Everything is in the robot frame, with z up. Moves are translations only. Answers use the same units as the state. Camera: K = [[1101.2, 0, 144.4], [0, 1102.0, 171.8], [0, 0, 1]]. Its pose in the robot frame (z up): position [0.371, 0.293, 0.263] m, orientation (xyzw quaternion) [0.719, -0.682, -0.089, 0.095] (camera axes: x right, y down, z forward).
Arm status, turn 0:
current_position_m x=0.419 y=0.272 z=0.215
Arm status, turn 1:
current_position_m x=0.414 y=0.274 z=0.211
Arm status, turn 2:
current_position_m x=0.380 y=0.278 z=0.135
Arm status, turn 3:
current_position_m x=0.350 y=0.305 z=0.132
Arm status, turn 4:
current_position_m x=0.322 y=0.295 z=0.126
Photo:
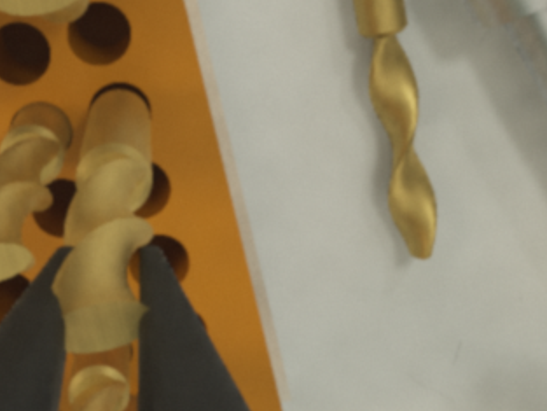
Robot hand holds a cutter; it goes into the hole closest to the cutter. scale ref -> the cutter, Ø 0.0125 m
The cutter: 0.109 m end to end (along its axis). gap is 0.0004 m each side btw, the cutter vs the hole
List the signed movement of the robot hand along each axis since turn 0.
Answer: x=-0.097 y=0.023 z=-0.089

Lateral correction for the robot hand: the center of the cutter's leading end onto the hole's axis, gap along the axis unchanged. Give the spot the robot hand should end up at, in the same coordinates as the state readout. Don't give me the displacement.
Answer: x=0.322 y=0.295 z=0.126
